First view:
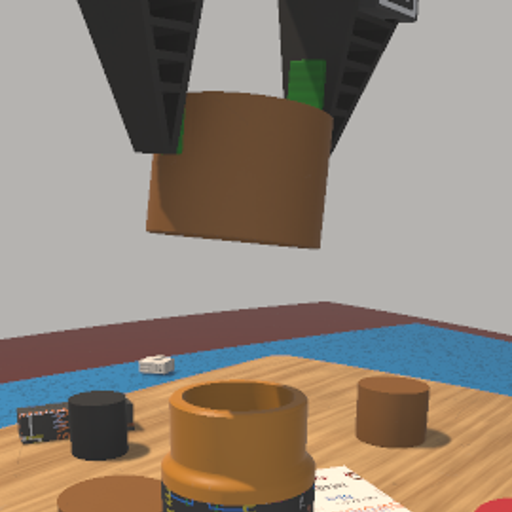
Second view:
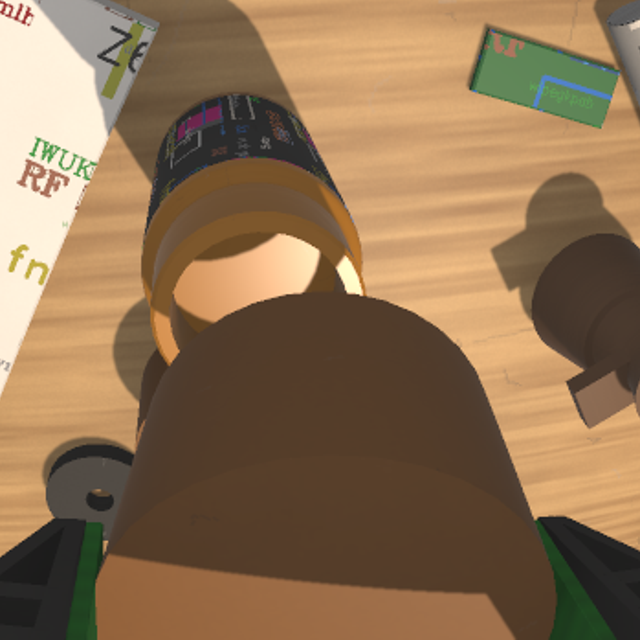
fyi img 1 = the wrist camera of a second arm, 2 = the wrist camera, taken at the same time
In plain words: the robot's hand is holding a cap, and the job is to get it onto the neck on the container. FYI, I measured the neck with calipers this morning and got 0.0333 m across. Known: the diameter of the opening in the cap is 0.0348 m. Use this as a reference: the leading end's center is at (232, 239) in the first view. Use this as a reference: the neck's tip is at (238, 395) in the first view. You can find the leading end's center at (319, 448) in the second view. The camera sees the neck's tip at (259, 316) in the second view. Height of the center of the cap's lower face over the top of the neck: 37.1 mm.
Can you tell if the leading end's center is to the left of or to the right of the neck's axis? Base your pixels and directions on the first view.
Left
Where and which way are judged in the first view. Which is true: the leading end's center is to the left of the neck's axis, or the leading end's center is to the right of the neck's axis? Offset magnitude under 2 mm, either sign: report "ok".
ok
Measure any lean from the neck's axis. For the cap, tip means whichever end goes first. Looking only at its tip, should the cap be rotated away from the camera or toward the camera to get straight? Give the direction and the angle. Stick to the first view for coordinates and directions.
Away from the camera, 4°
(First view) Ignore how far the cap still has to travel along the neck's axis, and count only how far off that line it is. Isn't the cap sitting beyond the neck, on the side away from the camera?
No
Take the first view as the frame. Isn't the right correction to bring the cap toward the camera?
No
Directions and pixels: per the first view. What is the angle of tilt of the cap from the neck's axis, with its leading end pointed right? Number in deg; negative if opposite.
-6
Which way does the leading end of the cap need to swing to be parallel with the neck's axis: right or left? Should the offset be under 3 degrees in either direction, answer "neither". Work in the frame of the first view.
Right
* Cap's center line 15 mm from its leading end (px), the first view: (239, 174)
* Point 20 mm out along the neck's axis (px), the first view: (238, 312)
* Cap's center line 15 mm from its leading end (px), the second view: (322, 533)
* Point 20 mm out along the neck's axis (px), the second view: (270, 385)
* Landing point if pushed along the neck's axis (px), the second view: (286, 304)
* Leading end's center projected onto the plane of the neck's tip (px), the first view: (232, 399)
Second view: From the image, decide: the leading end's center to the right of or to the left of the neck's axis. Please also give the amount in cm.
0.43 cm right
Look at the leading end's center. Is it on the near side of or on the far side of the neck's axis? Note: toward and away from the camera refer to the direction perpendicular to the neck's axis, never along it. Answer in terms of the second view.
Near side
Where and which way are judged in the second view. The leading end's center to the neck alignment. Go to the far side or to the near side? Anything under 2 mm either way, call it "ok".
ok
